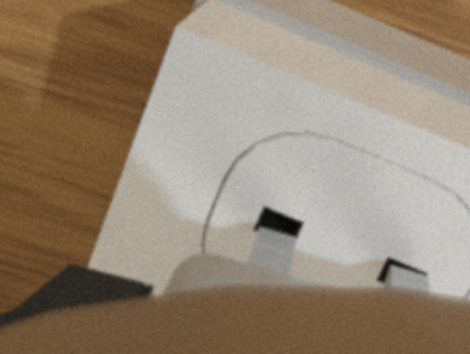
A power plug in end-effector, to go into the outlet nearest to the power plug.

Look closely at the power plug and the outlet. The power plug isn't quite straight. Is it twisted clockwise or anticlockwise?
anticlockwise

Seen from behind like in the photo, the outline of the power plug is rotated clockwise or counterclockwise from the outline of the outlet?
counterclockwise

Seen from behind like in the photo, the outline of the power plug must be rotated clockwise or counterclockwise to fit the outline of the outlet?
clockwise
